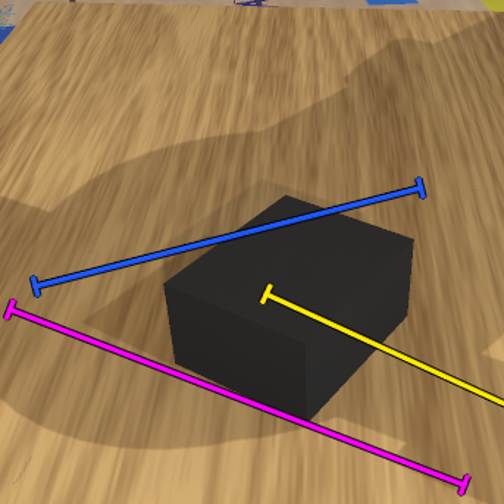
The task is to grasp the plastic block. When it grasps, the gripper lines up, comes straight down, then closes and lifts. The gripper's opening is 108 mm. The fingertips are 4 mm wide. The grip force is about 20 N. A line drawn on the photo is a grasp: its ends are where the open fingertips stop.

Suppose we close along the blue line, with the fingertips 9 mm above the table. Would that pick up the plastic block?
No
